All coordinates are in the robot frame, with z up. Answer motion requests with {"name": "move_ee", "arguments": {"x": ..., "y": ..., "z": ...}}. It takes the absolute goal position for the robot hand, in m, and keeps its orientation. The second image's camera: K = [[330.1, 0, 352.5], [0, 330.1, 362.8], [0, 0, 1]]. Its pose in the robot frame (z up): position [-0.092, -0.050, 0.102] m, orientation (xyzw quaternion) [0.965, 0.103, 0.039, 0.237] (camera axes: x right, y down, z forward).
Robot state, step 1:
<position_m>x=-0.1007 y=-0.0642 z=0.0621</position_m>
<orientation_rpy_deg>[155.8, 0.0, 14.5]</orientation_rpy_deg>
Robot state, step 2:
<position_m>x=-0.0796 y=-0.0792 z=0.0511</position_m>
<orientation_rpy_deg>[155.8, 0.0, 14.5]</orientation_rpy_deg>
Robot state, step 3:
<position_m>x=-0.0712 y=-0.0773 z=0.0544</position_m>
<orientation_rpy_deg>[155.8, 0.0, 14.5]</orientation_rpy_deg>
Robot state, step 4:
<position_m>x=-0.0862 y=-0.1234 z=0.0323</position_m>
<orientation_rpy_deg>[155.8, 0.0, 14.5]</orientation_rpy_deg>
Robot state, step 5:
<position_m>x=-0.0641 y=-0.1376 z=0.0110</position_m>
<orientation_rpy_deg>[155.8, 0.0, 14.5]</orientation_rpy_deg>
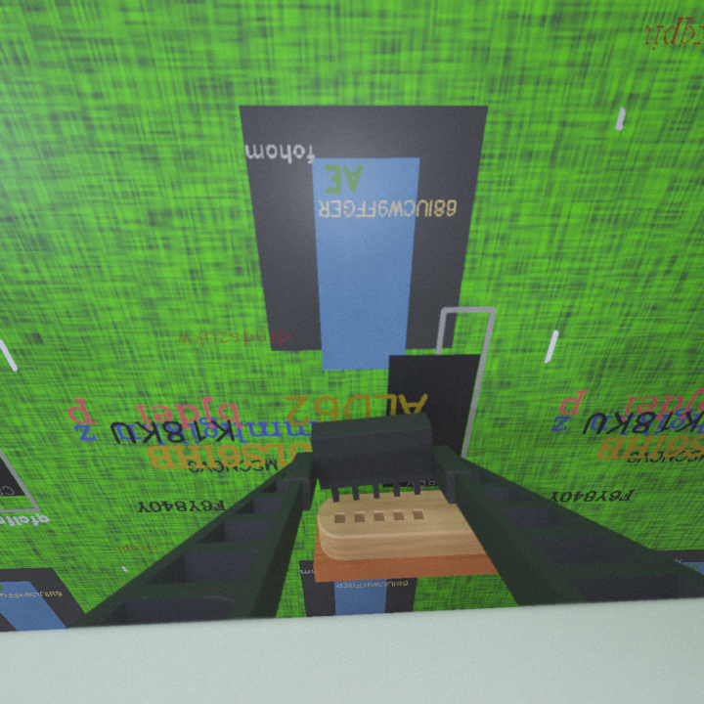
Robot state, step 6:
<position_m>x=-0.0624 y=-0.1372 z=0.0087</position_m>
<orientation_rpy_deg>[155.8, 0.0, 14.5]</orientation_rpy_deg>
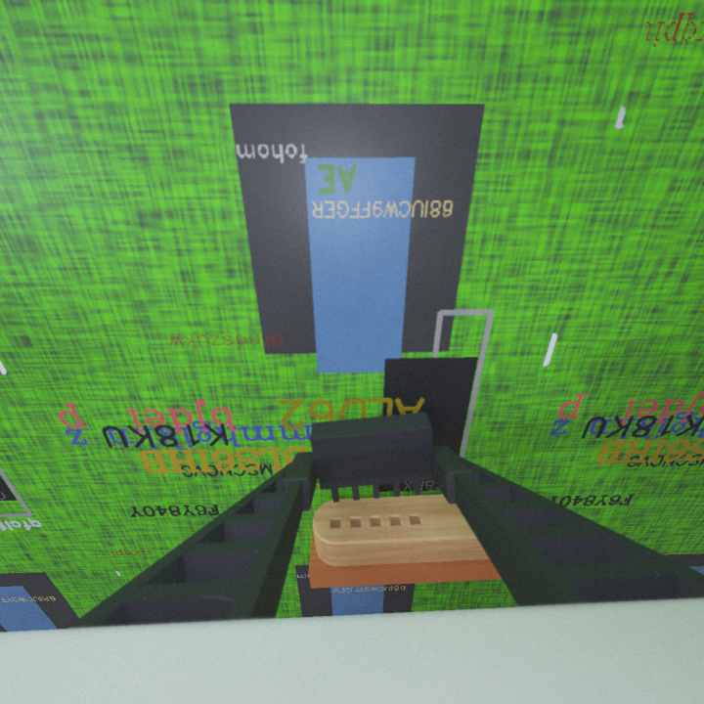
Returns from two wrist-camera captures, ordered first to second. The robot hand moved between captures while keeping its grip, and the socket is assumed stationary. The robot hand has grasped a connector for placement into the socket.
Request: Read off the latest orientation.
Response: [155.8, 0.0, 14.5]
